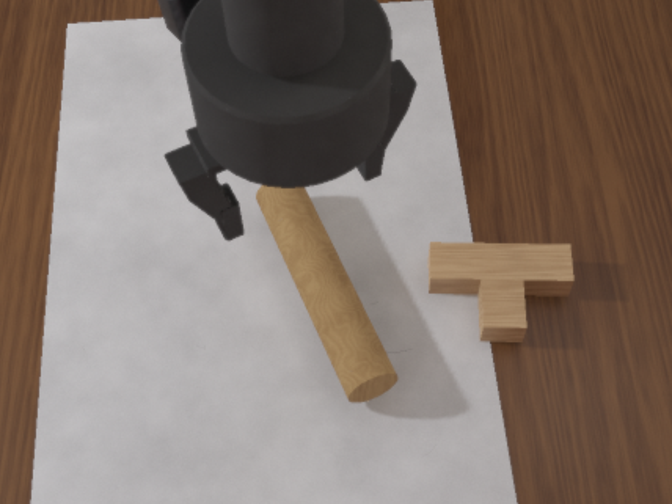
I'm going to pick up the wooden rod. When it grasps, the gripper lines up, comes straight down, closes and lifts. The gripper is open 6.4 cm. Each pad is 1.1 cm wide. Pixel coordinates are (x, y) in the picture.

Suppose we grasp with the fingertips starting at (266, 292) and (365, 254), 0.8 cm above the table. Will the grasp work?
Yes
